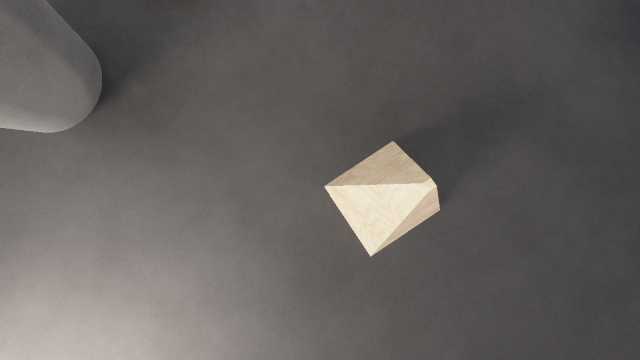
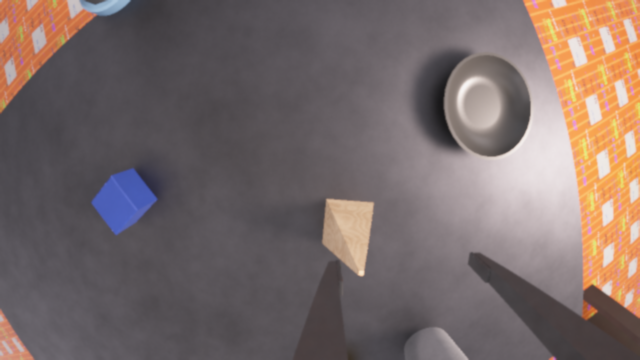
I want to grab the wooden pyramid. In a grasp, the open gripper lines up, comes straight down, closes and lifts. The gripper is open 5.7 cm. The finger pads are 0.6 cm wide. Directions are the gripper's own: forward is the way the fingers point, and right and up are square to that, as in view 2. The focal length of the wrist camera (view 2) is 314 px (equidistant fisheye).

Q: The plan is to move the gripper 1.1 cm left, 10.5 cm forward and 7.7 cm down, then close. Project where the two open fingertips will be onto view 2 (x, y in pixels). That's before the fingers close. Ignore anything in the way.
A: [317, 291] and [386, 288]

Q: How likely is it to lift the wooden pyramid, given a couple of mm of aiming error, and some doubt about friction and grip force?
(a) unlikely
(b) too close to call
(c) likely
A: a

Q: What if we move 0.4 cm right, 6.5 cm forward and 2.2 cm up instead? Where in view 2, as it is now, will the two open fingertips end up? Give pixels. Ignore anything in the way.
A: [339, 181] and [431, 180]

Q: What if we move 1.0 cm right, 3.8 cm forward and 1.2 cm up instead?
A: [355, 210] and [457, 207]

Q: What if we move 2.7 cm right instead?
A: [404, 263] and [516, 252]

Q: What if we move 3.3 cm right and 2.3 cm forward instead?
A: [404, 241] and [503, 234]

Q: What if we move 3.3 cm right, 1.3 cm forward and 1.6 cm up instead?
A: [412, 217] and [517, 211]

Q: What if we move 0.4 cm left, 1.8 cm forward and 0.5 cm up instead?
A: [327, 238] and [445, 233]

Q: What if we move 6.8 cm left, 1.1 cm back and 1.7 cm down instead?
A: [179, 308] and [313, 316]
